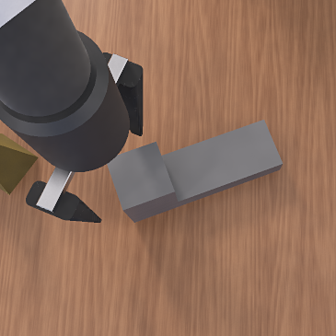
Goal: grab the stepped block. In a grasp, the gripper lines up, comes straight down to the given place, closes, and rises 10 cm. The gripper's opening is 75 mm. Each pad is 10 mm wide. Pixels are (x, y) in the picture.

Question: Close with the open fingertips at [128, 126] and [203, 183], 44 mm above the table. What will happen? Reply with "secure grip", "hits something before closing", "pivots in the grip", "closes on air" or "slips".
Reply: slips
